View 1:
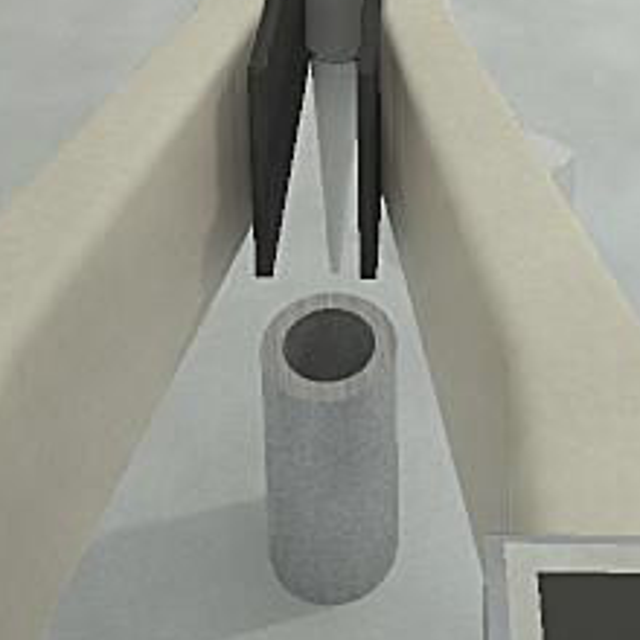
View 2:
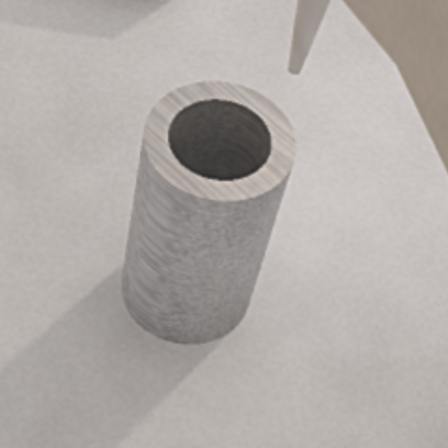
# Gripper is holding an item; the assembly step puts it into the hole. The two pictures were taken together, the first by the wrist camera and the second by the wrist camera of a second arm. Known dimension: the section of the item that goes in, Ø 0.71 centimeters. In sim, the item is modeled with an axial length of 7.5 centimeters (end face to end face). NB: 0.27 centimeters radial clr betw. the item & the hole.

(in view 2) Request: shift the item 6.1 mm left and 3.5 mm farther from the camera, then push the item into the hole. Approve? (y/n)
No. Swing the item's back end 3 deg closer to the camera, pivoting on its bottom. Then make that move, and slide it straight in.
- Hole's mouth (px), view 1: (329,344)
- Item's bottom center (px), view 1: (335,269)
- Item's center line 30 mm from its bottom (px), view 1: (338,50)
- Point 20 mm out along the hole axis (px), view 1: (326,215)
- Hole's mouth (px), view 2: (219,139)
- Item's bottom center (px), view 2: (294,70)
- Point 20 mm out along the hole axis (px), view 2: (247,18)
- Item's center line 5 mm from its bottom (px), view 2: (304,34)
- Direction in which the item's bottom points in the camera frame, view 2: [-0.03, 0.55, 0.84]
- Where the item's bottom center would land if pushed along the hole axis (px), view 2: (264,173)
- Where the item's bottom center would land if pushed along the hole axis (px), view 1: (338,386)
